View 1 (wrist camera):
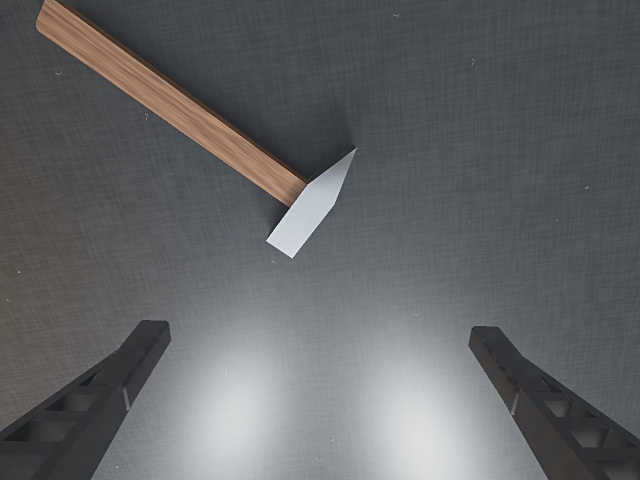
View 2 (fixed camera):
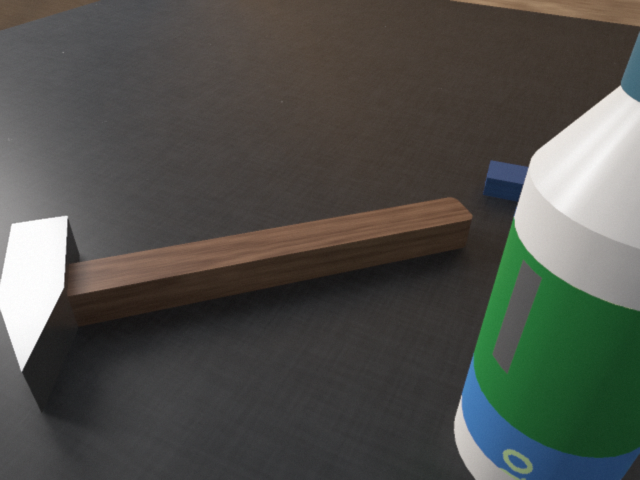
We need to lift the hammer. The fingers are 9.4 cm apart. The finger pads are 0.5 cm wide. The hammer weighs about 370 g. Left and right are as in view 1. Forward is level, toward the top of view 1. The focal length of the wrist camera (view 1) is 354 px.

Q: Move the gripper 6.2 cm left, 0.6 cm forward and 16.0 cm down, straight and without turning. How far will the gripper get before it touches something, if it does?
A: About 16.4 cm

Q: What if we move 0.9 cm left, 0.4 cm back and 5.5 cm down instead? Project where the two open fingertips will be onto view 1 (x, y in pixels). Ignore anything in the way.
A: [197, 268] and [400, 272]

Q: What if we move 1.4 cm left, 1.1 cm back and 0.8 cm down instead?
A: [144, 345] and [416, 350]
